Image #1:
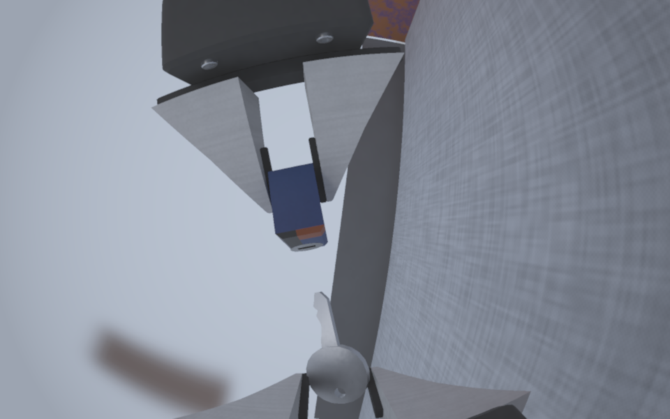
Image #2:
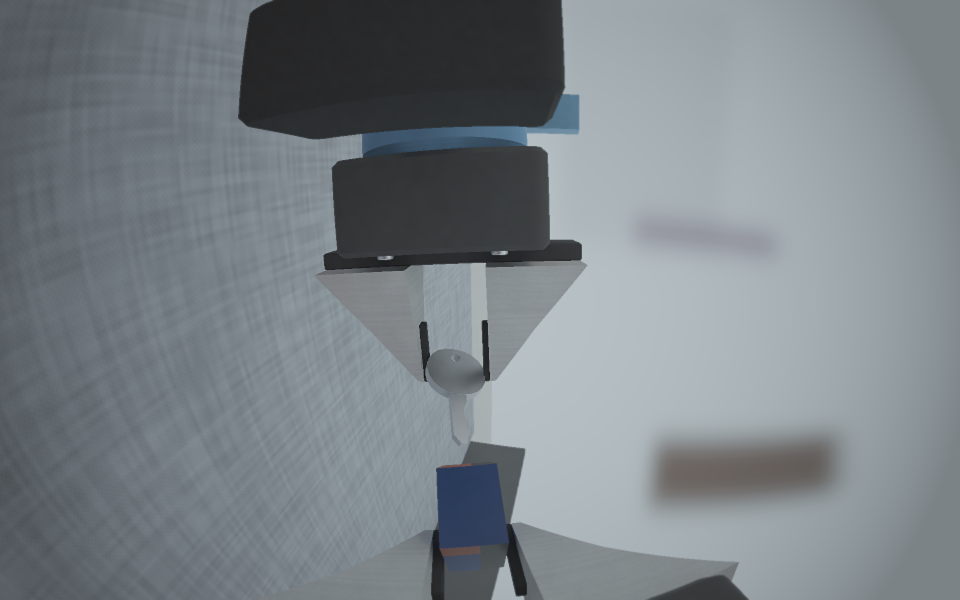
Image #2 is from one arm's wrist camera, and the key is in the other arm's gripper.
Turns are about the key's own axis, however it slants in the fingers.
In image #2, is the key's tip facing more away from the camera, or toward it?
Toward
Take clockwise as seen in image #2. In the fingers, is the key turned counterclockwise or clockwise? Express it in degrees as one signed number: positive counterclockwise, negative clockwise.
-22
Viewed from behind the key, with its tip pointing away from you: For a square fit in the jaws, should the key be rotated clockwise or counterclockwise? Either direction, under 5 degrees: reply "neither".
Clockwise
